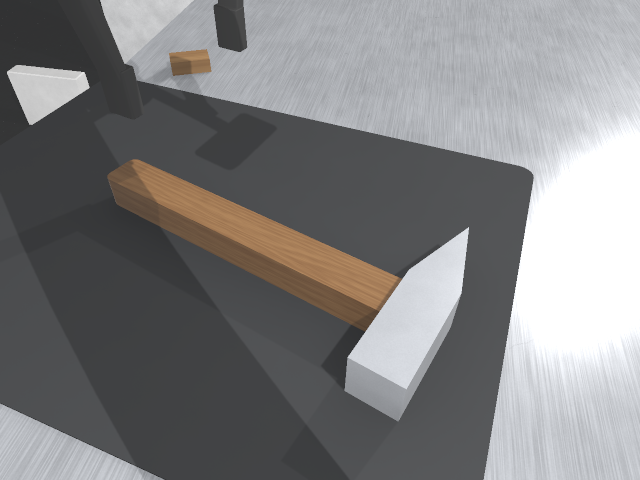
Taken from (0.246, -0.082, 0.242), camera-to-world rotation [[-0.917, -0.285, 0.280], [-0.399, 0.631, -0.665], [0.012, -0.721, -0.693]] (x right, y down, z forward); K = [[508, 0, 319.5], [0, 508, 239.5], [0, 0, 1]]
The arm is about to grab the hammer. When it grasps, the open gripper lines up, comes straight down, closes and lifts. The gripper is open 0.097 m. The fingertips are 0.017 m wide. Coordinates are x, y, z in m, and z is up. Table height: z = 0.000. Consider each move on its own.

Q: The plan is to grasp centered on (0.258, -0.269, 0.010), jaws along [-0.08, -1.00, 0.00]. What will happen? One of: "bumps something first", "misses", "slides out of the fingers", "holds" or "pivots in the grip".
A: bumps something first

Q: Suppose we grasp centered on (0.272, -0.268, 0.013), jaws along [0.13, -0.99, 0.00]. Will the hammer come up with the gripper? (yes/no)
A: no
